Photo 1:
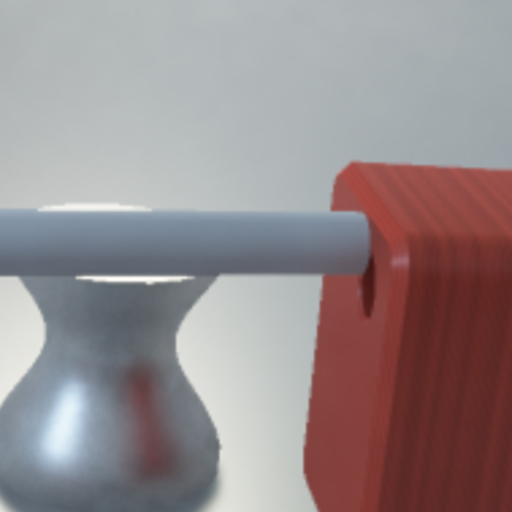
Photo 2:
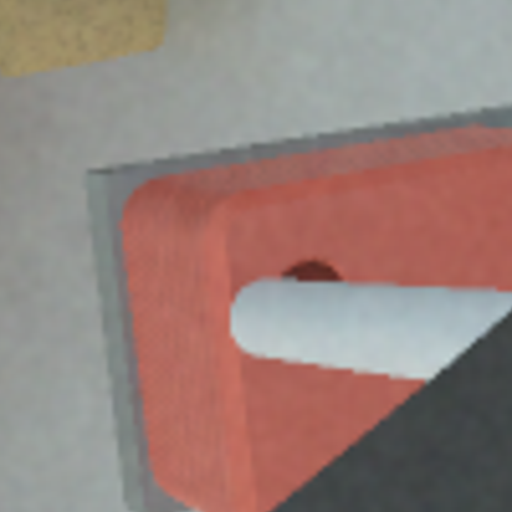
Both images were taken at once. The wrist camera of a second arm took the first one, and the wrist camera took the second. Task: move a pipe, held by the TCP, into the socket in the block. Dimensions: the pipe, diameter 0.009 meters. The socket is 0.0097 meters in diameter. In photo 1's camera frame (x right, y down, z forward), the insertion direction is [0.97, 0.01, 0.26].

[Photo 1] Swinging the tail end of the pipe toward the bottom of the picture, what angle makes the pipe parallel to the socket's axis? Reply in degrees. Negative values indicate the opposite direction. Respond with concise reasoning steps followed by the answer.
Tip at (360, 243)
30 mm back along its center line: (153, 243)
If it were straight, that would be at (151, 235)
The difference has a component of 8.1 px toward the bottom of the picture
At about 7.26 px/mm, that's 8.1 / 7.26 = 1.1 mm
Its tail end leans asin(1.1 / 30) = 2° that way, so its tip points toward the top of the picture
Answer: -2

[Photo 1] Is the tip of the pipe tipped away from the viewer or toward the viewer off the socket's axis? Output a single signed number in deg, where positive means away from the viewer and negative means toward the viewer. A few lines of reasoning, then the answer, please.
If it were straight, the pipe would be seen about 76° from end-on
It's seen about 72° from end-on
Its tail end leans 76 - 72 = 4° toward the viewer, so its tip points away from the viewer
Answer: 4

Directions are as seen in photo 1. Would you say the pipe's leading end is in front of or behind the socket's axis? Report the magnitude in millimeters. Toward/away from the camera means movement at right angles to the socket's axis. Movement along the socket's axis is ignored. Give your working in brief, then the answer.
Photo 1: tip at (360, 243), socket at (366, 285)
Photo 2: tip at (267, 317), socket at (312, 302)
Let g be the gap along the axis, d the offset away from photo 1's camera, and s the offset downward in photo 1
s ≈ -6.0 mm
In photo 1 it looks 1.0 mm out along the axis: 0.97 g + 0.25 d = 1.0
In photo 2 it looks 3.0 mm across the axis (down is positive): 0.7 d - 0.71 s = 3.0
Solving: g = 1.5 mm, d = -1.8 mm
Answer: 1.8 mm in front

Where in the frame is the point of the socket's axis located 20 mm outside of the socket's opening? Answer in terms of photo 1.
(230, 280)

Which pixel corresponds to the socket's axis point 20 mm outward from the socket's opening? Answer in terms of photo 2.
(383, 322)

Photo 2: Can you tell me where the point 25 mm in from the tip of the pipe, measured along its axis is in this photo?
(355, 326)

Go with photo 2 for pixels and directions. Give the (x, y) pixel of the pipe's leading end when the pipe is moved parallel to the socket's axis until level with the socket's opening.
(262, 316)

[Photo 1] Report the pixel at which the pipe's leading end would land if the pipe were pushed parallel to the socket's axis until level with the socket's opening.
(370, 243)

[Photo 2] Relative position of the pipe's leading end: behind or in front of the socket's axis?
in front

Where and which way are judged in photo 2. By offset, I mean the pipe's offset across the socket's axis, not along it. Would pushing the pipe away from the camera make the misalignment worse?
No
